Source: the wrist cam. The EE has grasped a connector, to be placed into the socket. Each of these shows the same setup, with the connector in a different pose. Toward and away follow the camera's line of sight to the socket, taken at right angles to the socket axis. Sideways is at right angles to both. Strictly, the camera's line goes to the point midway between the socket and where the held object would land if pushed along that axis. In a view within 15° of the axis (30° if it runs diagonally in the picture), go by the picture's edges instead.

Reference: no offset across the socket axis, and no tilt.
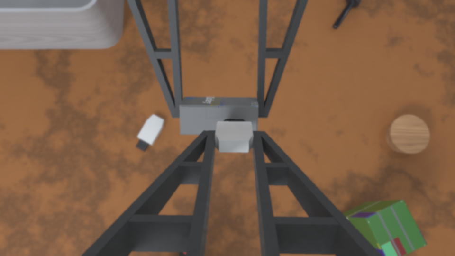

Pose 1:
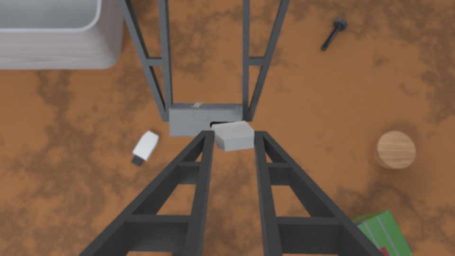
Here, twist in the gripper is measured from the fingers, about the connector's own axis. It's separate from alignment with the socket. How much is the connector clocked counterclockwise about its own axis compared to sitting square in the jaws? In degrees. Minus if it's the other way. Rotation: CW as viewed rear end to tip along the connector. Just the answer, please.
6
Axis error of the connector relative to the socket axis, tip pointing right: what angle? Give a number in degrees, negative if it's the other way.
-9
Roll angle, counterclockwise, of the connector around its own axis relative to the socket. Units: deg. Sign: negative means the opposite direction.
6
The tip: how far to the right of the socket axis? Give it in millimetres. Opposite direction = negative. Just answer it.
2.8
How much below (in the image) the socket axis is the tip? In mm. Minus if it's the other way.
-1.9
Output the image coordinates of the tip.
(226, 125)
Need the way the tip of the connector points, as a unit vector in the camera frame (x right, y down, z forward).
[-0.15, -0.21, 0.97]

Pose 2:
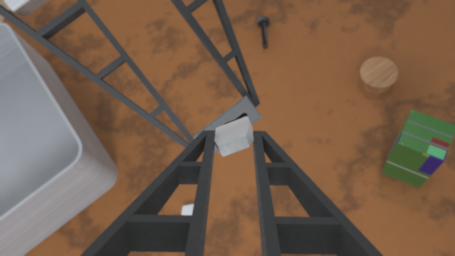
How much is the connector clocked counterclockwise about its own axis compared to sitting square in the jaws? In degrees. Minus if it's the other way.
22
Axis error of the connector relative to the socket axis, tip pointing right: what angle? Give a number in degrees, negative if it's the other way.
6
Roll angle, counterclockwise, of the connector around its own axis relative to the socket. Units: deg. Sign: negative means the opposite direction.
-15
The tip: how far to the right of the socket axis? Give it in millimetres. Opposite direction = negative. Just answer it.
-4.9
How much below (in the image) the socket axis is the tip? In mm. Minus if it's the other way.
1.8
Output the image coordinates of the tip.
(234, 122)
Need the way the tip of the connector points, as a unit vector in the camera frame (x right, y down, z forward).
[0.02, -0.28, 0.96]

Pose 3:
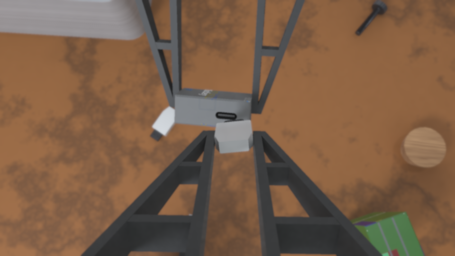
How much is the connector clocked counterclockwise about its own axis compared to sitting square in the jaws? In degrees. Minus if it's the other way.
6
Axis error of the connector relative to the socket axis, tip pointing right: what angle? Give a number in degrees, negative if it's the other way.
-6
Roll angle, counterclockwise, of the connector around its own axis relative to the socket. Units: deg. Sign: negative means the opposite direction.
10
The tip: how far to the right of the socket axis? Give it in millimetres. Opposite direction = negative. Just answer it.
4.0
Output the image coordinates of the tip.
(234, 122)
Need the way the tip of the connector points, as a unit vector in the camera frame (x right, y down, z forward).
[0.02, -0.28, 0.96]
